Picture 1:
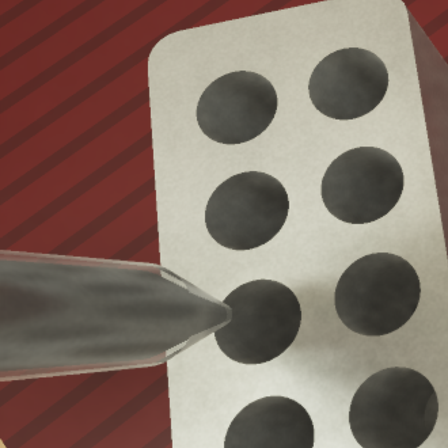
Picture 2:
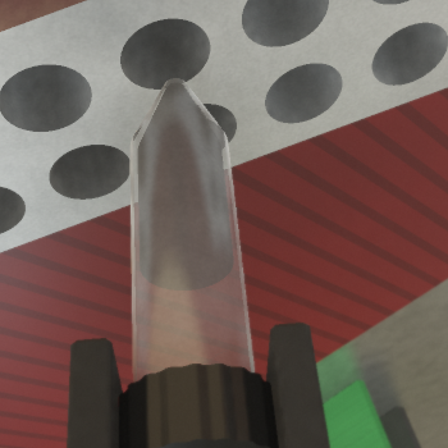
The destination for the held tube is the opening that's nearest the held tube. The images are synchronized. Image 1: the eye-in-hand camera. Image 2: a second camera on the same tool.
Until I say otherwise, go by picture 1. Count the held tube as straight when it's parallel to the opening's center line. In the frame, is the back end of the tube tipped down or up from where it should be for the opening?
down
